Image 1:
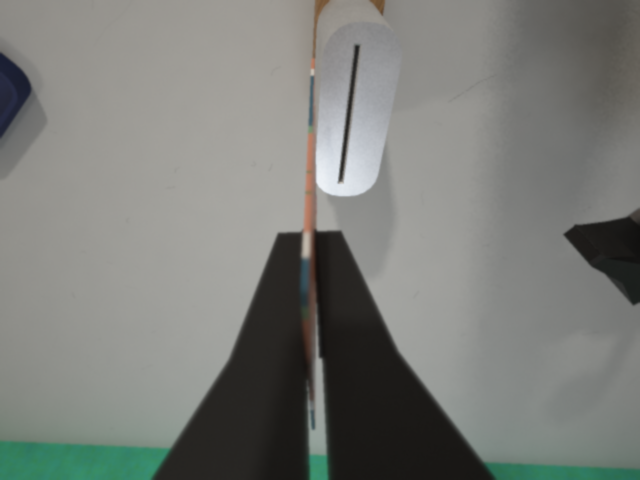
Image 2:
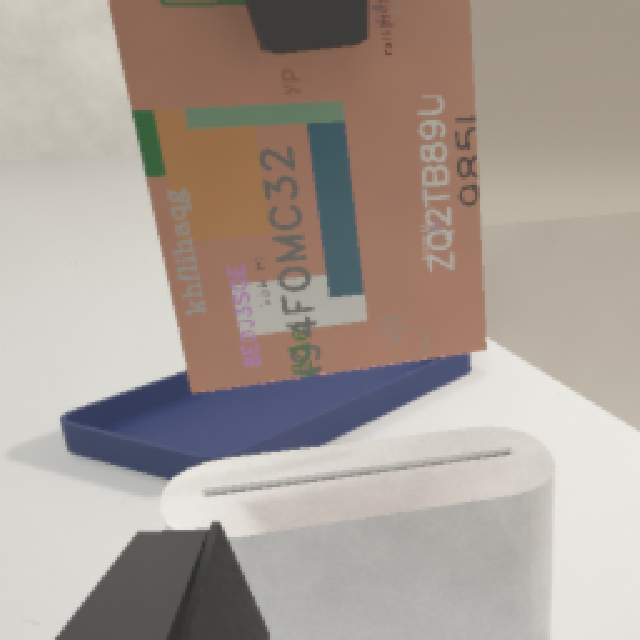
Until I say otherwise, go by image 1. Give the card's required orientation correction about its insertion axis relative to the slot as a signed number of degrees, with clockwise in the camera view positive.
4°
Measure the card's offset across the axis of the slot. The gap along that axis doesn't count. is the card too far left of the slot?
yes
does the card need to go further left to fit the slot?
no
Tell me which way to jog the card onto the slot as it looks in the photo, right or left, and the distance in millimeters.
Right, 13.1 millimeters
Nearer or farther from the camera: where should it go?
farther
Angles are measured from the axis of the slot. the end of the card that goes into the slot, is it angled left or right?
right
